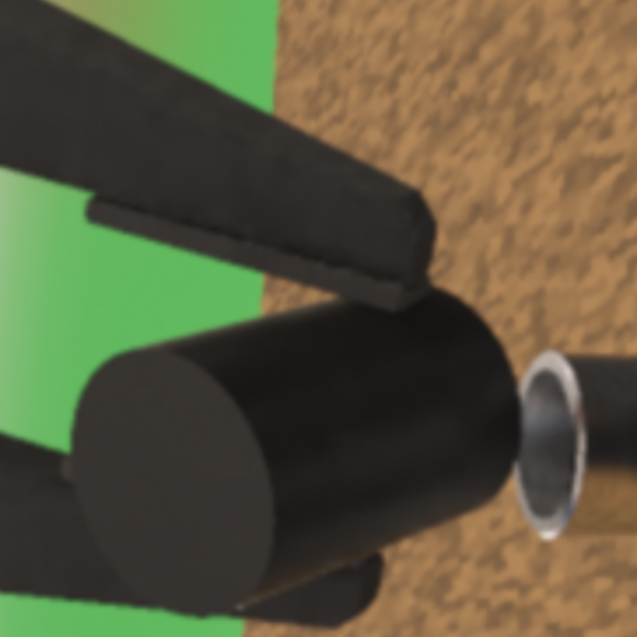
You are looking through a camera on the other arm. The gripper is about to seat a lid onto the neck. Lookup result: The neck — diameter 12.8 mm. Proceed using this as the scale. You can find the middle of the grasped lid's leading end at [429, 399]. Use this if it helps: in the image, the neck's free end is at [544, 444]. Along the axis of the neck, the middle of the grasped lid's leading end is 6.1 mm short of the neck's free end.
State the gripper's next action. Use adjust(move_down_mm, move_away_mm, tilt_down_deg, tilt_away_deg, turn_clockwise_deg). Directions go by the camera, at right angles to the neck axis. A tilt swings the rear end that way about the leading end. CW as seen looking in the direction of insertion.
adjust(3.0, -6.2, -14, 30, 0)
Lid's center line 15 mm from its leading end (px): [272, 451]
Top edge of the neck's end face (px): [545, 351]
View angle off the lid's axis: 44 degrees
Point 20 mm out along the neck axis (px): [247, 441]
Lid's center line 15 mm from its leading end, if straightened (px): [208, 394]
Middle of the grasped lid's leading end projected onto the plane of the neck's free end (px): [512, 401]
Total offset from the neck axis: 6.9 mm
